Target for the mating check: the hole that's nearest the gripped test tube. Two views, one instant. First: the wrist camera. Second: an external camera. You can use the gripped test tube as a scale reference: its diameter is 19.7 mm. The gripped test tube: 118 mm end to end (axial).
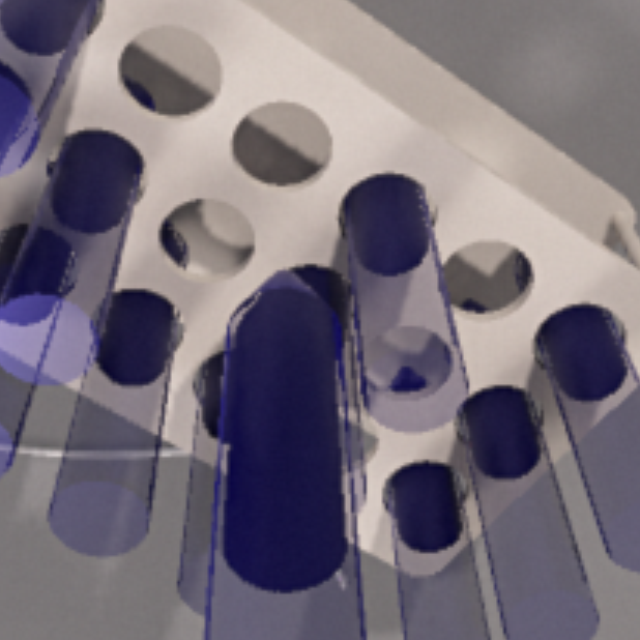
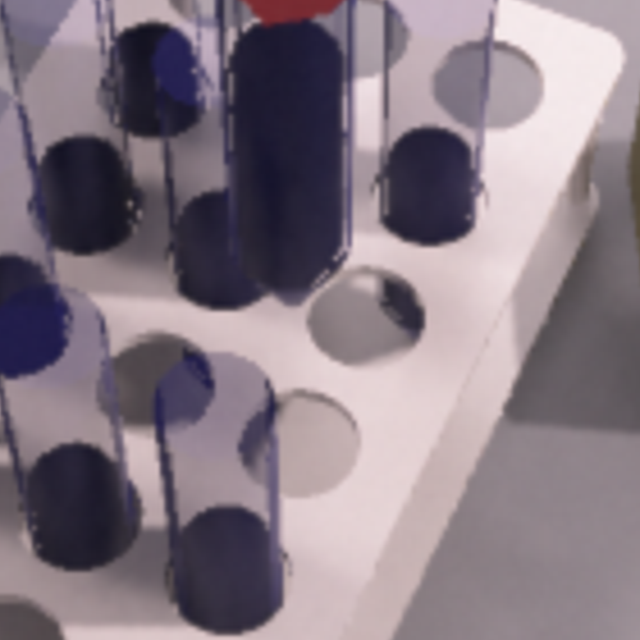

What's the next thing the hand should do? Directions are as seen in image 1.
It's lined up and straight, so guide it straight in.
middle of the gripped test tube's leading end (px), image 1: (283, 280)
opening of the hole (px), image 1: (281, 148)
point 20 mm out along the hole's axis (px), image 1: (281, 189)
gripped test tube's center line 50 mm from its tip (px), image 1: (284, 466)
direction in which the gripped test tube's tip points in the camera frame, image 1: [0.00, -0.45, 0.89]
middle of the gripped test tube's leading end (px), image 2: (292, 294)
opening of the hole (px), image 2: (299, 443)
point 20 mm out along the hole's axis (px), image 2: (298, 391)
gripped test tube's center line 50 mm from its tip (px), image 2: (288, 123)
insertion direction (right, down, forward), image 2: [-0.02, 0.50, 0.87]
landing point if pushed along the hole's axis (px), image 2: (295, 446)
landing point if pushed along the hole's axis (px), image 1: (284, 151)
